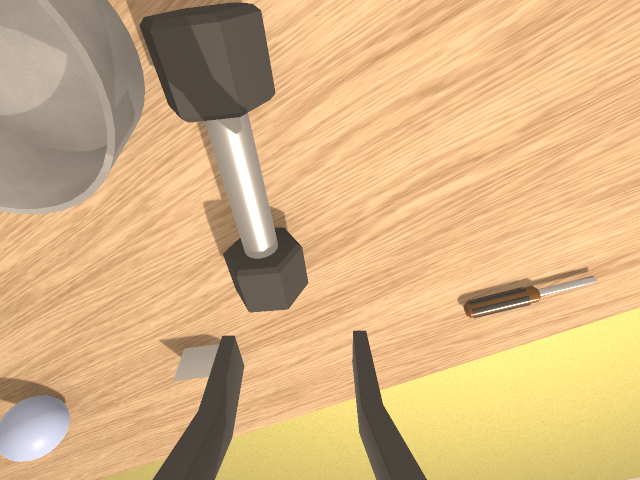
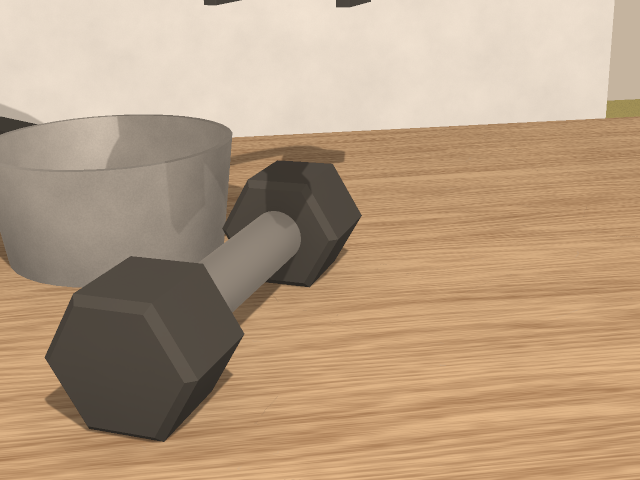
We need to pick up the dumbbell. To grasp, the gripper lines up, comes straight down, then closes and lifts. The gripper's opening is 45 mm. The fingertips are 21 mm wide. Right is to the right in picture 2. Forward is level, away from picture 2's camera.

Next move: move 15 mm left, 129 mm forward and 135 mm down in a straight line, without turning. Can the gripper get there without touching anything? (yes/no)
no
